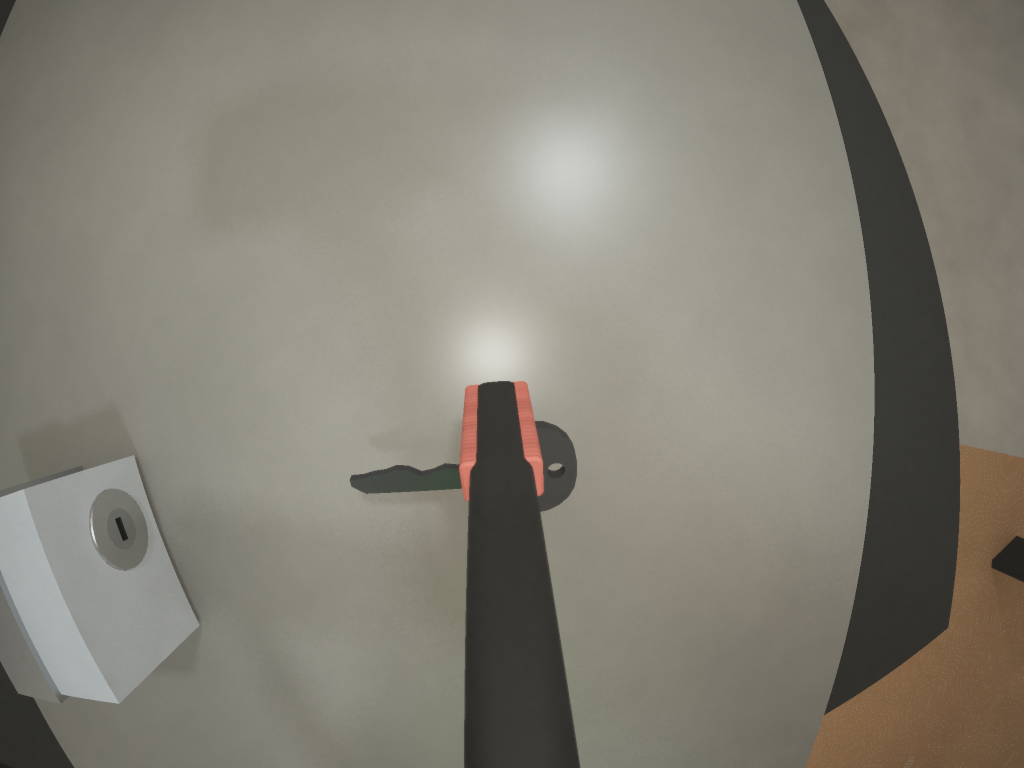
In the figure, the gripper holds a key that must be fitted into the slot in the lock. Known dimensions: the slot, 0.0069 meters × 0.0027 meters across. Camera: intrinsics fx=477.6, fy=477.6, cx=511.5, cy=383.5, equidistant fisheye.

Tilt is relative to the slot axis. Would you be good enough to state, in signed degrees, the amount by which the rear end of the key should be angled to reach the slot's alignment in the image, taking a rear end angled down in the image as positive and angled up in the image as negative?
-11°
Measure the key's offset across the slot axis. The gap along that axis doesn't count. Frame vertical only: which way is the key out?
Toward the bottom
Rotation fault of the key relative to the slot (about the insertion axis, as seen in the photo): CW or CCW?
CCW
